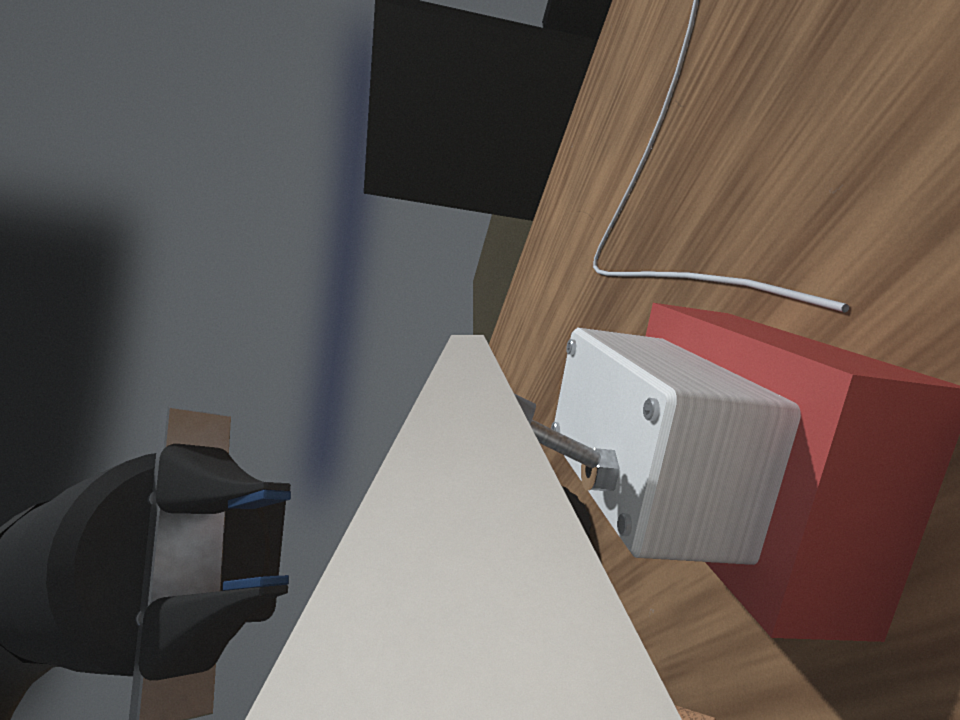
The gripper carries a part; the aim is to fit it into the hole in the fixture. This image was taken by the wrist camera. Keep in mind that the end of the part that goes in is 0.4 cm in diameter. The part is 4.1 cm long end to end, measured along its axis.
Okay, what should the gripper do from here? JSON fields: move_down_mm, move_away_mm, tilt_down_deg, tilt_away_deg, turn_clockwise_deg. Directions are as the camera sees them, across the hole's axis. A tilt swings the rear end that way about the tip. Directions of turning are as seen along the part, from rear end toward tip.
{"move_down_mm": 1.9, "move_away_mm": 6.8, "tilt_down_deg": 20, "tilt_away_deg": -3, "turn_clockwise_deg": 0}
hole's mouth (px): x=588, y=468
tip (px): x=597, y=461
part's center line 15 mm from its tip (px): x=536, y=431
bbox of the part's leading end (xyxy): [594, 455, 600, 467]
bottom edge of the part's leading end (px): x=595, y=467
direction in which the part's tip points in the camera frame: [0.90, 0.44, 0.05]
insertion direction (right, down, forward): [0.98, 0.11, 0.17]
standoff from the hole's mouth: 1 mm
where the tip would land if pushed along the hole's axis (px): x=600, y=461
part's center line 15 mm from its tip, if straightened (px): x=532, y=455
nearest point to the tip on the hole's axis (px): x=586, y=468
